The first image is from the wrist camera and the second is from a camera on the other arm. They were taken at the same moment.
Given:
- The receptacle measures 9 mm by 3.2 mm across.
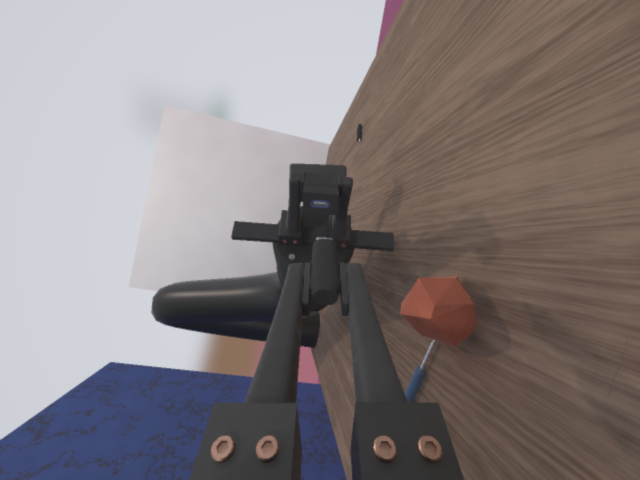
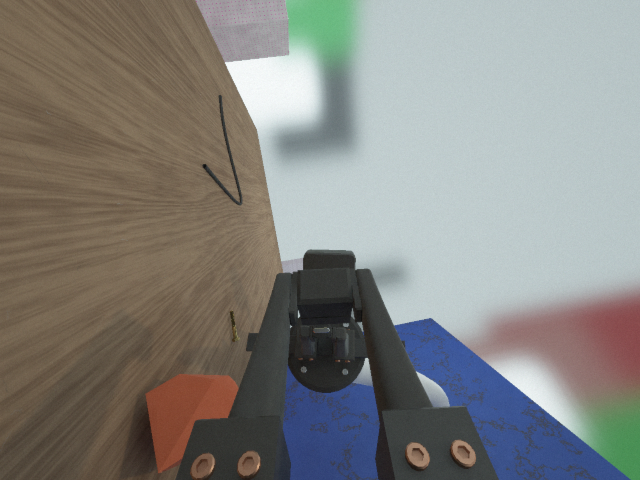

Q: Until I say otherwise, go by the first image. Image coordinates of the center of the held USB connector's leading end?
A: (324, 239)

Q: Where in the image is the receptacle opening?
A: (320, 204)

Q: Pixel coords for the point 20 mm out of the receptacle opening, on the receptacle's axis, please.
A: (319, 226)

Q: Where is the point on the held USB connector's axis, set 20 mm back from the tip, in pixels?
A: (325, 260)

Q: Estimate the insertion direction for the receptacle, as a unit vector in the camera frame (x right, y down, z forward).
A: [0.01, -0.66, 0.75]

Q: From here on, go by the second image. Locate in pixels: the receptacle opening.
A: (325, 308)

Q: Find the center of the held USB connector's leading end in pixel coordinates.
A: (321, 330)

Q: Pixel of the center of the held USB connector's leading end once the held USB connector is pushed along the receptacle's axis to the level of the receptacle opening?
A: (319, 309)

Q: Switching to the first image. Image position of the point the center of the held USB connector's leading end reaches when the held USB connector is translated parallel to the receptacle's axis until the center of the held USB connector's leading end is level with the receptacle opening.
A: (324, 204)

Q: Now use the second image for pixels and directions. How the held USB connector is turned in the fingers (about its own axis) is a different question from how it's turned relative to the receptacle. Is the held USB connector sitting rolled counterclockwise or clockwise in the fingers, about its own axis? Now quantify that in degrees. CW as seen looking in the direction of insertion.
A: 4° clockwise

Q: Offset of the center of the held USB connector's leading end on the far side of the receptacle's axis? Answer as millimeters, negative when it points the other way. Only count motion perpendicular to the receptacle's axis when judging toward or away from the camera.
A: -0.3

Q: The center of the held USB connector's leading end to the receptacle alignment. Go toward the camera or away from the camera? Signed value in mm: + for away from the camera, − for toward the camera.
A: 0.3

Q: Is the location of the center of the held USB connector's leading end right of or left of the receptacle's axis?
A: Left

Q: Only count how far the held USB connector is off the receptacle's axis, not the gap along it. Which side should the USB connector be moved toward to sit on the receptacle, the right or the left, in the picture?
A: right

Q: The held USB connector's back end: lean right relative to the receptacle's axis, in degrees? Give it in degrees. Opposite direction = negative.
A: 1

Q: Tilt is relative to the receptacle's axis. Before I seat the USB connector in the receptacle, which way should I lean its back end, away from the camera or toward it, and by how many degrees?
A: Toward the camera, by 15 degrees.

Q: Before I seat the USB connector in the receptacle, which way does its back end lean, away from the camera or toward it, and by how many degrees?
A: Away from the camera, by 15 degrees.
